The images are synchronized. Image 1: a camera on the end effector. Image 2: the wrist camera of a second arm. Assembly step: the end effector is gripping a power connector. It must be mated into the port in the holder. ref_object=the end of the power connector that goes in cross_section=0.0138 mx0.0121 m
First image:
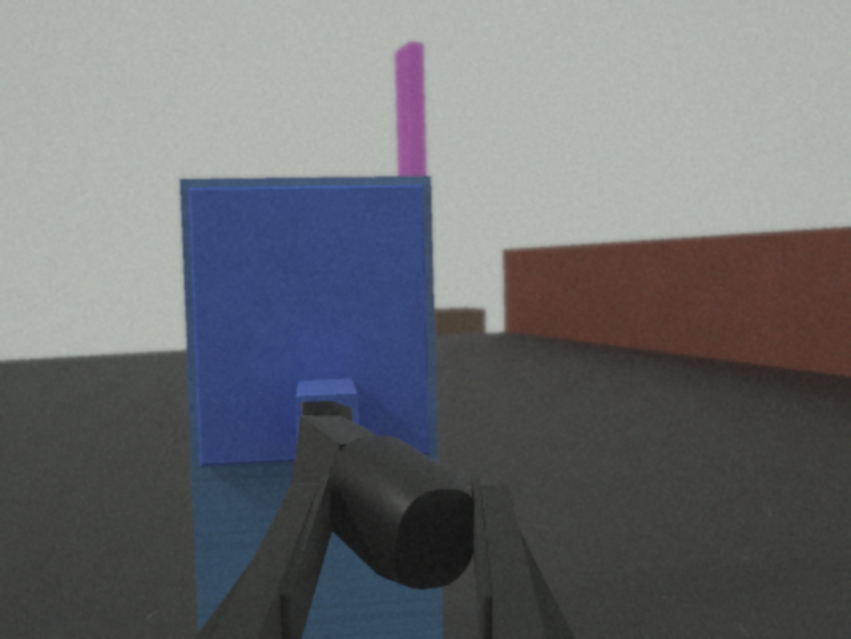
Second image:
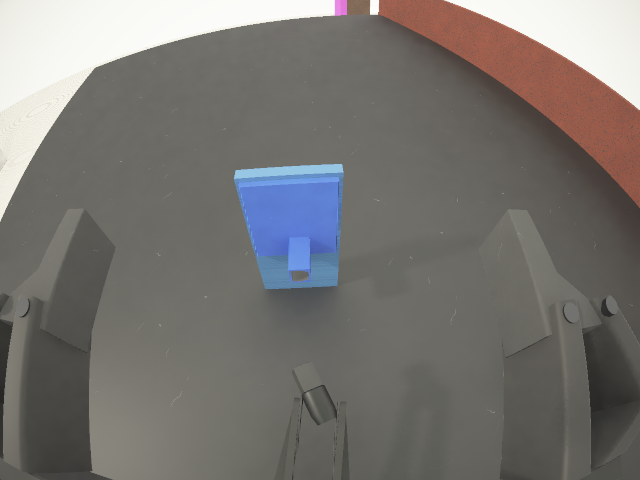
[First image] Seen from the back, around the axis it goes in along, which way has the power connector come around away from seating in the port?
Clockwise

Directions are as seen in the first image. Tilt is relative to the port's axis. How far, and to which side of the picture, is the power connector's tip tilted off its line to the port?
22° to the left

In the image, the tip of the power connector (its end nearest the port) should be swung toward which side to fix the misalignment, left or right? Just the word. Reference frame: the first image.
right

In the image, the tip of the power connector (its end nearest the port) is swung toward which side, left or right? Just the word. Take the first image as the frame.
left

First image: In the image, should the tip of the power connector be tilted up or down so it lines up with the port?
down

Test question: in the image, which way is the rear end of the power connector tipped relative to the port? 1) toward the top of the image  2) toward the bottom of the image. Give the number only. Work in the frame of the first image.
2

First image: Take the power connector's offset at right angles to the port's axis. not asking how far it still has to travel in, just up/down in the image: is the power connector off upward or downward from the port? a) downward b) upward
b

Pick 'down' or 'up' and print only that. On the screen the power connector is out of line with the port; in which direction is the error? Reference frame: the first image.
up

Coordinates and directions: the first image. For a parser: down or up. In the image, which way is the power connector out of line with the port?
up
